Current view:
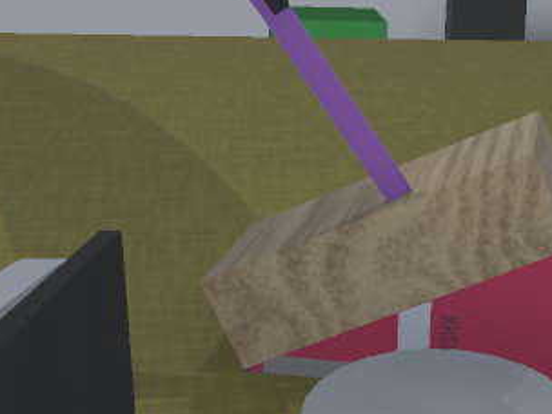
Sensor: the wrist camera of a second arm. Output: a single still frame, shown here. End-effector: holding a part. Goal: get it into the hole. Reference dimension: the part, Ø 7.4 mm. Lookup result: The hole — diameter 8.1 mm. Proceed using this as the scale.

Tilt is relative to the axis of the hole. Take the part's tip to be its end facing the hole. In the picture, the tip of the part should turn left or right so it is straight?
left
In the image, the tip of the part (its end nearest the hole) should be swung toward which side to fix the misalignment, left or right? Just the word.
left
